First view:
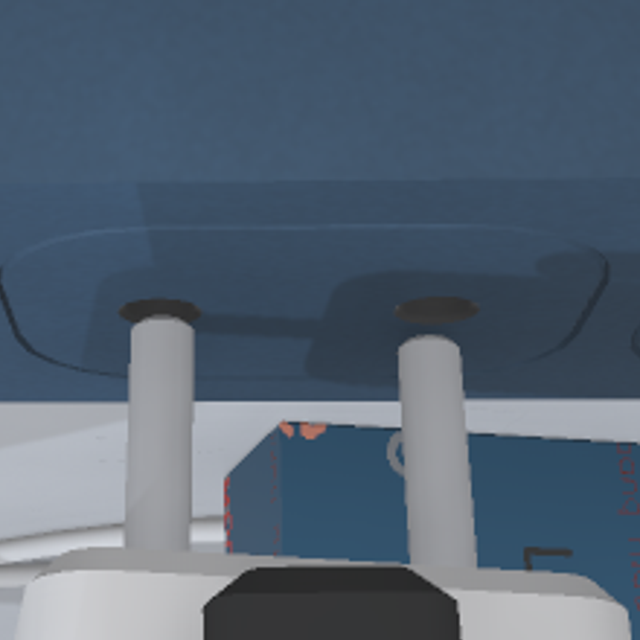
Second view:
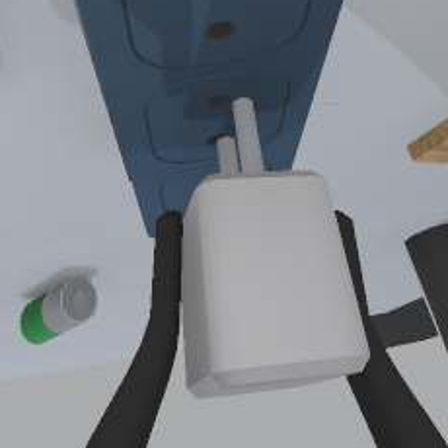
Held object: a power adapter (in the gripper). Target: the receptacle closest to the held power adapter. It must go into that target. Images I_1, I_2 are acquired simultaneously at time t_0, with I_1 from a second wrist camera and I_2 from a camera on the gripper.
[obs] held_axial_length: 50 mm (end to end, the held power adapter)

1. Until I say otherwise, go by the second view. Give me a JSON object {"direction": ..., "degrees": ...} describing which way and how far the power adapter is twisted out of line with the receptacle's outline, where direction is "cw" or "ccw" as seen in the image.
{"direction": "cw", "degrees": 9}
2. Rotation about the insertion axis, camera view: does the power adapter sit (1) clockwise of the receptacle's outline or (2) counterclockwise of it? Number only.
1
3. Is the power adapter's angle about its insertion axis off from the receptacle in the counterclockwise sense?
No.
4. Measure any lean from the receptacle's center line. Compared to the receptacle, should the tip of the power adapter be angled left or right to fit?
Left.
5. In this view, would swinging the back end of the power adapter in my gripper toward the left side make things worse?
Yes
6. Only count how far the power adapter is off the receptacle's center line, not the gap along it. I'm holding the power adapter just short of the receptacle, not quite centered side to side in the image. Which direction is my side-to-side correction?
Leftward.
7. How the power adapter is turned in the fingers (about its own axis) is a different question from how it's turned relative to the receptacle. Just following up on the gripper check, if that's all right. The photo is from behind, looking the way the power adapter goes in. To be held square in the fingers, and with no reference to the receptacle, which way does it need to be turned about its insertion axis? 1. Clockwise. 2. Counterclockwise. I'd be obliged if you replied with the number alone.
2
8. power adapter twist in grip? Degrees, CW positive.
+10°
